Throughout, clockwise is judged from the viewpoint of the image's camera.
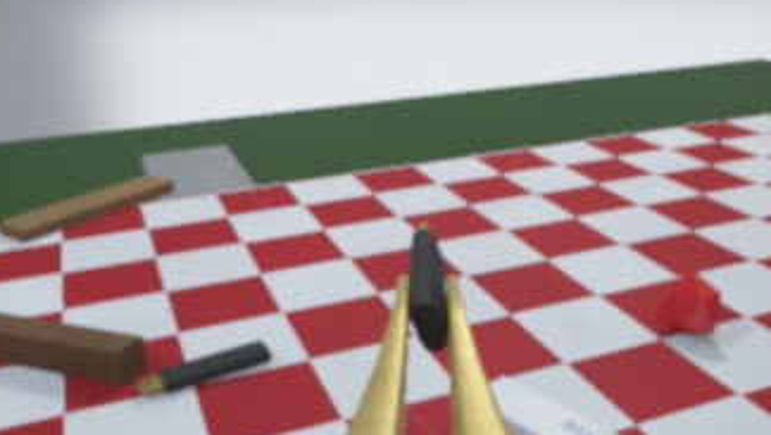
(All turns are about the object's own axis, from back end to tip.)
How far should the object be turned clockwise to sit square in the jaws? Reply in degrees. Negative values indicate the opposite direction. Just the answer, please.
23
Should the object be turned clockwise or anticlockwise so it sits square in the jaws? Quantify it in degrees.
Clockwise, 23°
